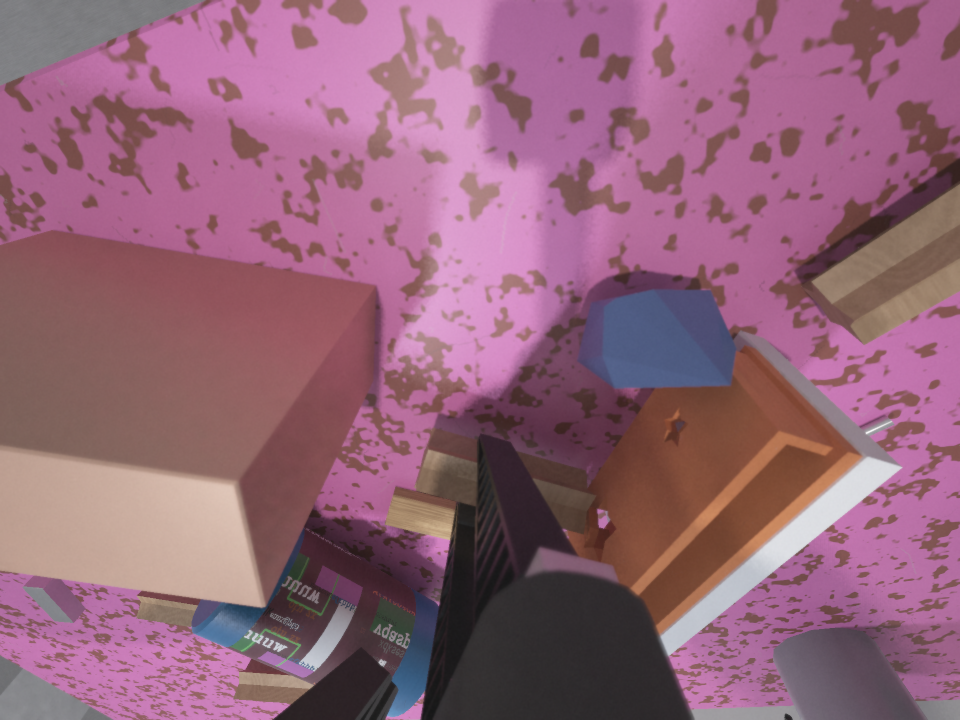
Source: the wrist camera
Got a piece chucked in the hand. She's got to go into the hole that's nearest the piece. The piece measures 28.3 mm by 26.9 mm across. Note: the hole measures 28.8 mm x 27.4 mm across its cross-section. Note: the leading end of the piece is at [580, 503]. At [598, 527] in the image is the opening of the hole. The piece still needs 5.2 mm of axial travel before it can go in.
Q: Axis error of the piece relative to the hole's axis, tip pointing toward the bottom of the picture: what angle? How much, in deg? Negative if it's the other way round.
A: 0
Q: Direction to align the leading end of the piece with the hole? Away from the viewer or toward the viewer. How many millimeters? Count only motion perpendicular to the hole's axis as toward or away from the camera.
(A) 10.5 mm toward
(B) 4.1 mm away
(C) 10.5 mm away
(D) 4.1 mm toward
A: A
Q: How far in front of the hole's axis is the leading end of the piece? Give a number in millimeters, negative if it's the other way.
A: -10.5
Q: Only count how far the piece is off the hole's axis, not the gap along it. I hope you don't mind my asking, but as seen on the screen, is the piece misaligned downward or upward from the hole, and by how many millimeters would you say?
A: Upward, 7.9 mm
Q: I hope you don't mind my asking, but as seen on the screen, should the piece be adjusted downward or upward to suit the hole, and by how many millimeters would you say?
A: Downward, 7.9 mm
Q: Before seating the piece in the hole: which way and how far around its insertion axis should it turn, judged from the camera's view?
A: clockwise 11°
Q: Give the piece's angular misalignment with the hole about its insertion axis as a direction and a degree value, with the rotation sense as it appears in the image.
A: anticlockwise 11 deg
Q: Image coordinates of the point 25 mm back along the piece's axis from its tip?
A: [528, 489]
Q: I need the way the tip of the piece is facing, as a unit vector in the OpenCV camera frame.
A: [0.95, 0.29, 0.12]
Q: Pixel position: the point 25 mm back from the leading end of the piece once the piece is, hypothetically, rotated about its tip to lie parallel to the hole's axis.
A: [528, 489]
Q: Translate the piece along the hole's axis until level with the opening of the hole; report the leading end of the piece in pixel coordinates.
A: [591, 506]
